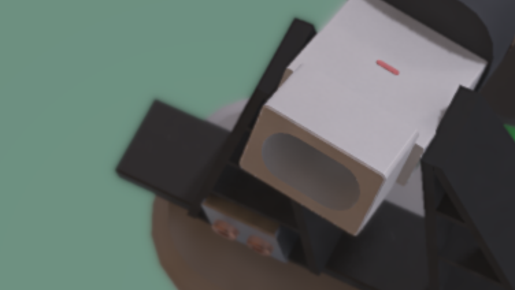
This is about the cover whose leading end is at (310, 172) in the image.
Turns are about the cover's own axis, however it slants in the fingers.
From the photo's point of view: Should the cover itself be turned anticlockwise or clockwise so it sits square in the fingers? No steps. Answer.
anticlockwise
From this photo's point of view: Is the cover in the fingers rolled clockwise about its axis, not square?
yes
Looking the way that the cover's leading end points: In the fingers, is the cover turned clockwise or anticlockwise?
anticlockwise
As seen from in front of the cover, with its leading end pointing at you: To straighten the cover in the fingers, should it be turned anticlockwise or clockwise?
anticlockwise
